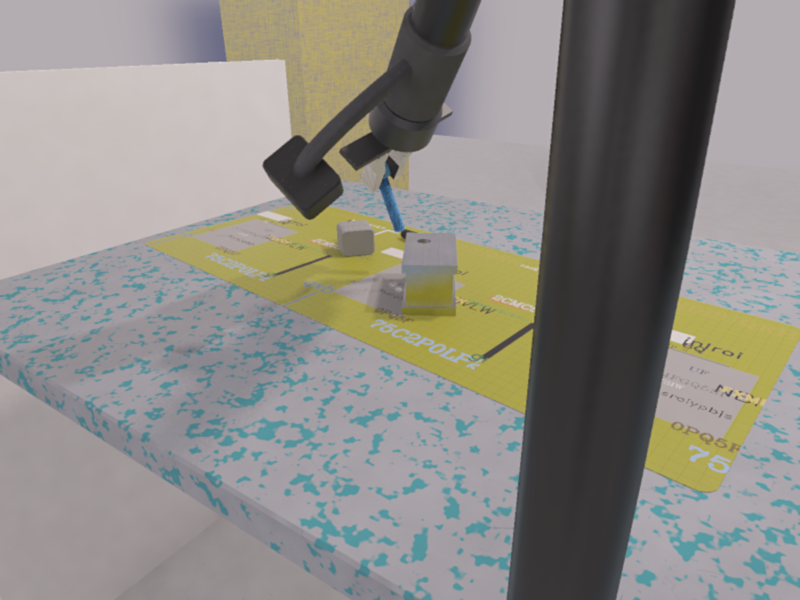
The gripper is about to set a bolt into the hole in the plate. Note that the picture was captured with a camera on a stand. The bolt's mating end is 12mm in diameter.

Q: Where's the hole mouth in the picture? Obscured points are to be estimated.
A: [423, 241]

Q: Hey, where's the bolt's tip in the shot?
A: [399, 229]

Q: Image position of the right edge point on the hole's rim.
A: [430, 241]

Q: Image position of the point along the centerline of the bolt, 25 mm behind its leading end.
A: [392, 207]

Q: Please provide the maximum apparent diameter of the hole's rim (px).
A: 14 px

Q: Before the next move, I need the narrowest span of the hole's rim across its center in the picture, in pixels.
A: 4 px

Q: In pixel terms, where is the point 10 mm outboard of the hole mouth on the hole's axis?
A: [423, 231]

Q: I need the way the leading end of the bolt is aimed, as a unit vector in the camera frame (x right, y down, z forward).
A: [0.30, 0.81, 0.50]

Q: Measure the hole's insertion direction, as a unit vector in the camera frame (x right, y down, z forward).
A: [0.00, 0.90, 0.43]

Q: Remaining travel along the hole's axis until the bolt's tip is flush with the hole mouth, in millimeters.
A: 3 mm

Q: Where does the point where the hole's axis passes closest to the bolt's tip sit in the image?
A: [423, 237]

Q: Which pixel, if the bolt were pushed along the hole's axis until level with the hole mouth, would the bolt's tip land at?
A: [399, 232]

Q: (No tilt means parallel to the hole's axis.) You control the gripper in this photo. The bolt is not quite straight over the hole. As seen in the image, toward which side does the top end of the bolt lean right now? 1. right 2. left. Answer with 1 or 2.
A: 2

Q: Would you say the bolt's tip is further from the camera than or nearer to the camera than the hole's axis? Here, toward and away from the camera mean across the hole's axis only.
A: Further
